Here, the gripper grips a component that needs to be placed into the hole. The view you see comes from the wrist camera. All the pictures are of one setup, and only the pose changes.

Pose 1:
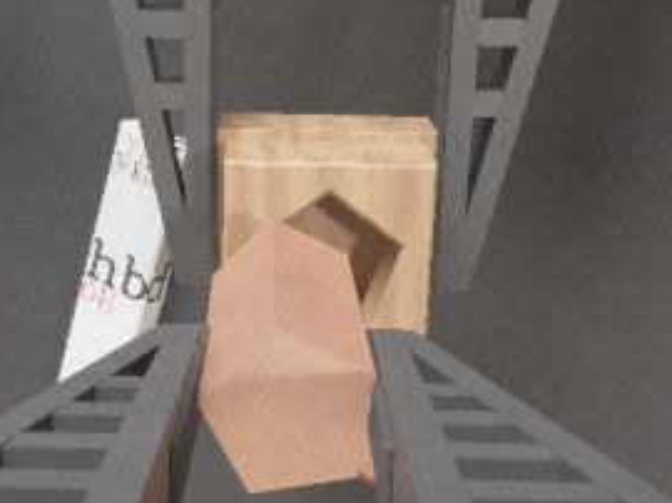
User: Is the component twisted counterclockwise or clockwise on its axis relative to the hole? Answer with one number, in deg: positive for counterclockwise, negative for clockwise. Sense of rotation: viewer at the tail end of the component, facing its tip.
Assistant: 10

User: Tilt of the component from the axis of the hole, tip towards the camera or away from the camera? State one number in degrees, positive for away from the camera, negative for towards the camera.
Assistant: 0

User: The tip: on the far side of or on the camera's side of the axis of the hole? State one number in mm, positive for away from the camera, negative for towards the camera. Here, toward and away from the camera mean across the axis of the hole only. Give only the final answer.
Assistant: -1.1

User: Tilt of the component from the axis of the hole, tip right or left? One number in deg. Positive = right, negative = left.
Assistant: -1
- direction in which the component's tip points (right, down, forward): [-0.02, -0.36, 0.93]

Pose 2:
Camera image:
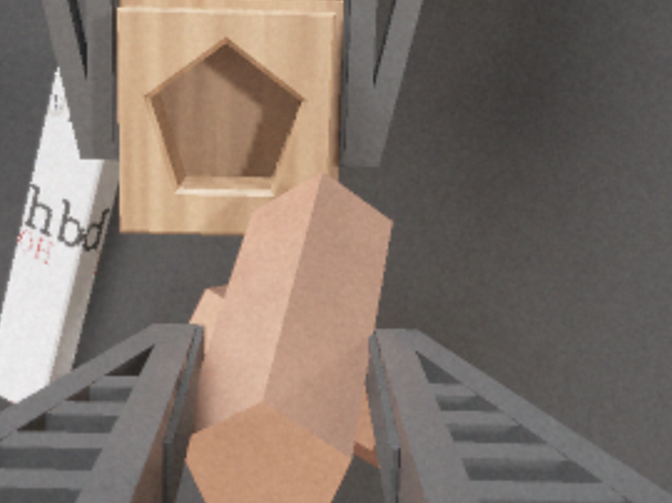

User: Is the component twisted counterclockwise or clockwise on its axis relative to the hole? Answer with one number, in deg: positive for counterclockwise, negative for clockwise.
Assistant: 0

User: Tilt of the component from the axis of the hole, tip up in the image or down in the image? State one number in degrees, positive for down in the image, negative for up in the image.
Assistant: -22

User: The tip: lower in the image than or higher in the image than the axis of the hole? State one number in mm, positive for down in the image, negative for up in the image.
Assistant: 12.1

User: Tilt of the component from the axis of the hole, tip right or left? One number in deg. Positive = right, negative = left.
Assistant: 8
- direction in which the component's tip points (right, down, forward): [0.15, -0.62, 0.77]

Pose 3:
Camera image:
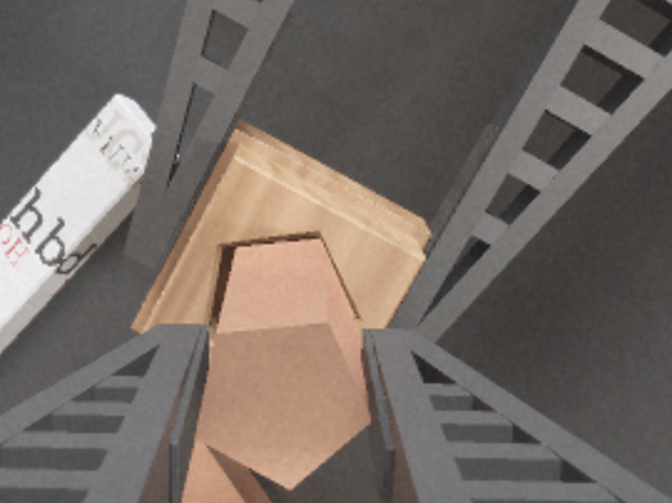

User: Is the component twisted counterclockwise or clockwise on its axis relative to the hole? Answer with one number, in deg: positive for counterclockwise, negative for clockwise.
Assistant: -2

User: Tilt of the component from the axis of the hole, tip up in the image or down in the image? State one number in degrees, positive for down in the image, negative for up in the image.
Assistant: 0

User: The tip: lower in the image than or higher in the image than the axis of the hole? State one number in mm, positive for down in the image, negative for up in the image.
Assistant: -1.5

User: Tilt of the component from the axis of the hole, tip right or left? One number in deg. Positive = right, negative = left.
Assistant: 0
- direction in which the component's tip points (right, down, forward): [0.01, -0.29, 0.96]

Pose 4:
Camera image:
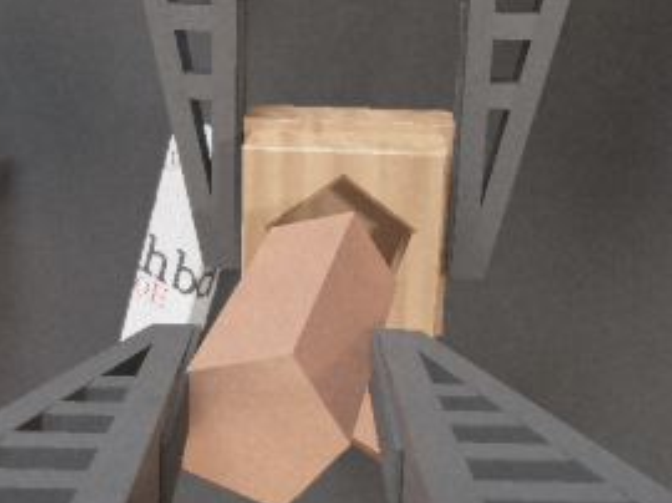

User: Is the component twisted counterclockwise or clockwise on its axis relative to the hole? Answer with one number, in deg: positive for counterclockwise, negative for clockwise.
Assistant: -21

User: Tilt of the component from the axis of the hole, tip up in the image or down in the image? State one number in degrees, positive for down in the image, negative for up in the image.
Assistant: -5

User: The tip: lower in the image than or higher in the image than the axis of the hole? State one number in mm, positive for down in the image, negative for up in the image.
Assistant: -2.0

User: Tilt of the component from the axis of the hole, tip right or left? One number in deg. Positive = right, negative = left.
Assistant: 6
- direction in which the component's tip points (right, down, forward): [0.18, -0.43, 0.89]

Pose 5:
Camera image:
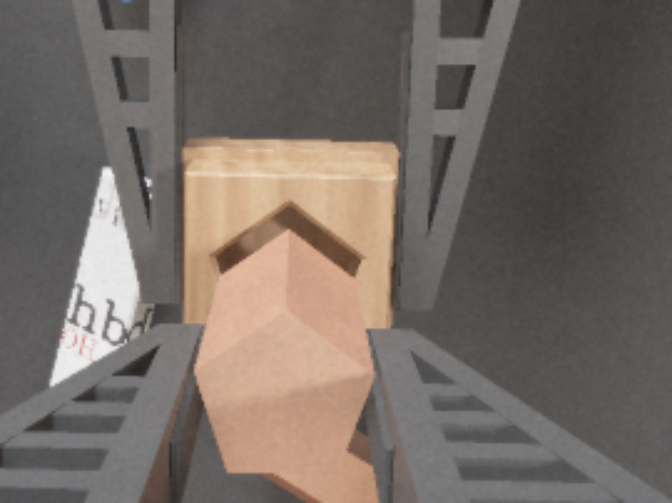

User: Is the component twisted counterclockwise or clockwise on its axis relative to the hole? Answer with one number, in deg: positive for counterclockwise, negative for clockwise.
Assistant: 0

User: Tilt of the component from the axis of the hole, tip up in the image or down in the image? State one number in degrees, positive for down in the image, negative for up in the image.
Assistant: 0

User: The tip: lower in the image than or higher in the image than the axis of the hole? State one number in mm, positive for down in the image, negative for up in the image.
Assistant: 0.0

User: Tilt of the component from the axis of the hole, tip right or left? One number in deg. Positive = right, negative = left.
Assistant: 0
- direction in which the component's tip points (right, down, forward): [0.01, -0.29, 0.96]
